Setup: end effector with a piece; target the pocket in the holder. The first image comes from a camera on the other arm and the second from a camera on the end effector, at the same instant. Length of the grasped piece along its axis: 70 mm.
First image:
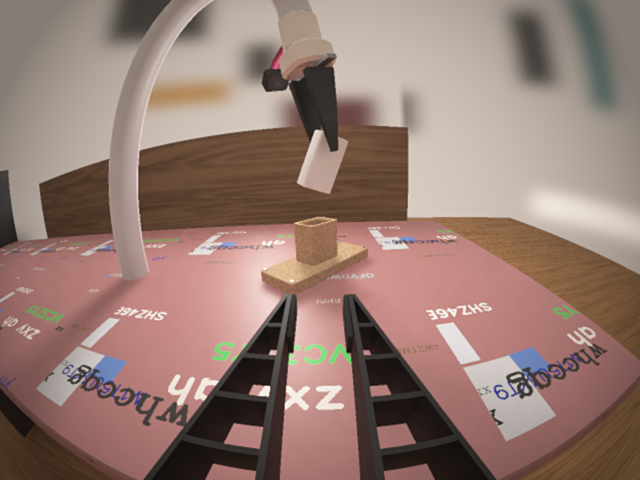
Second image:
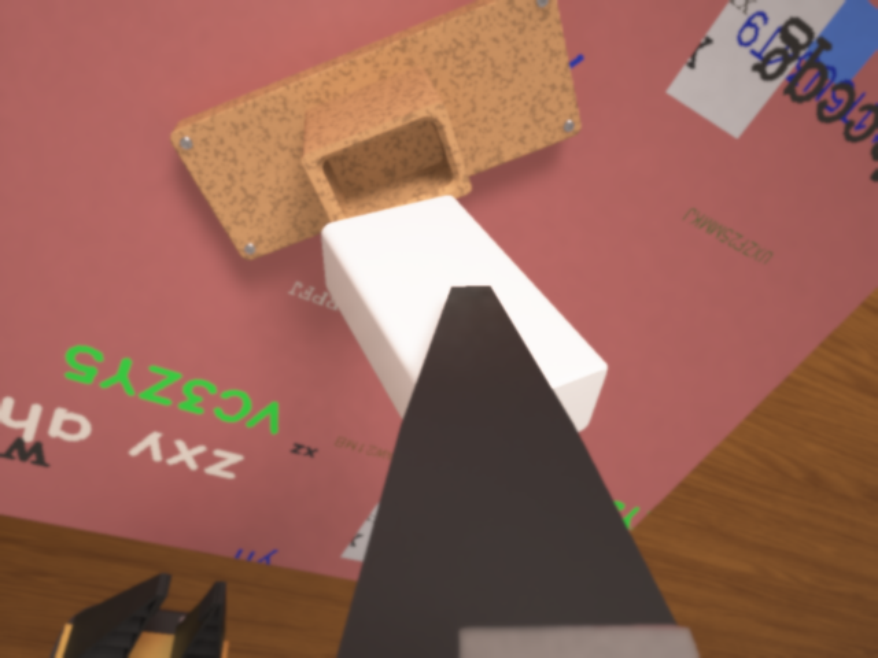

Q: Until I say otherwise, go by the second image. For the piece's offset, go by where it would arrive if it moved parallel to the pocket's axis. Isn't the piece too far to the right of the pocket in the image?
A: No

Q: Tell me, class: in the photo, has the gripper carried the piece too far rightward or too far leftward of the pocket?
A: It has carried it too far leftward.

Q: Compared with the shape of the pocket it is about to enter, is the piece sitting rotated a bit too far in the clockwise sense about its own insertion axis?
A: Yes

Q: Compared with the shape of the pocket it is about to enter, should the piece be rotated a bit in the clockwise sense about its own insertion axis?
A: No

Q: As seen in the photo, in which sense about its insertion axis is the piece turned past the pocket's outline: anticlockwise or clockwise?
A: clockwise

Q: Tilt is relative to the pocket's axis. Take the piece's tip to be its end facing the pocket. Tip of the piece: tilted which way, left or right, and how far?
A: 17° to the left

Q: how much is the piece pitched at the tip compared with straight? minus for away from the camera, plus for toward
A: +13°

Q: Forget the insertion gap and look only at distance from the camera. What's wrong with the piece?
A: Too far from the camera.
